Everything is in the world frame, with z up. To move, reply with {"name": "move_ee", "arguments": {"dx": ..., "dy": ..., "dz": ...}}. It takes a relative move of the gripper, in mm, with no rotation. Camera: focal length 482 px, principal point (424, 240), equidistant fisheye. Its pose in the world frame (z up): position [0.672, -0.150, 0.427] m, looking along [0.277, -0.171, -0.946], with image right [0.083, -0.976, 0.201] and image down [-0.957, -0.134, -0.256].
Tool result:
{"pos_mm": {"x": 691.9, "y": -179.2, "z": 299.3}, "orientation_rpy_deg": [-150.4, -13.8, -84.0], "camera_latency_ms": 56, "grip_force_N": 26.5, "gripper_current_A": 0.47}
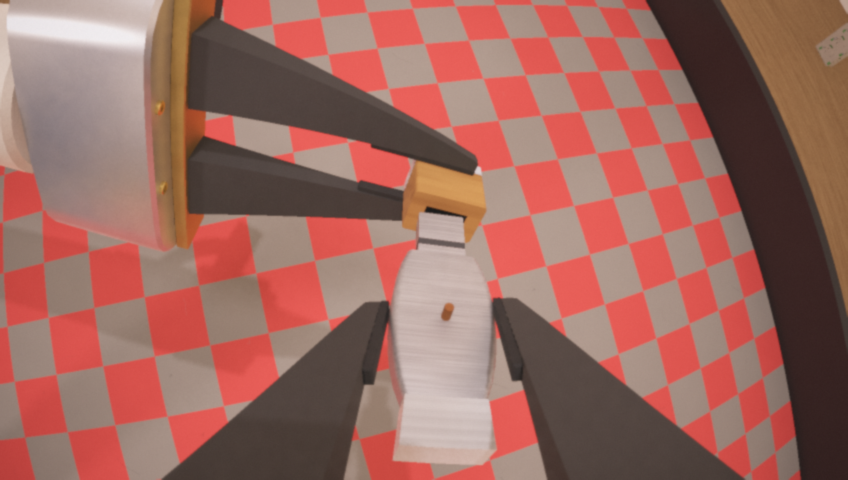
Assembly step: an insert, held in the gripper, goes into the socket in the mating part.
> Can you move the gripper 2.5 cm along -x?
{"name": "move_ee", "arguments": {"dx": -25.0, "dy": 0.0, "dz": 0.0}}

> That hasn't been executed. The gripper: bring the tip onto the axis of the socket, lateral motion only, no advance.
{"name": "move_ee", "arguments": {"dx": -2.5, "dy": -3.0, "dz": -4.3}}
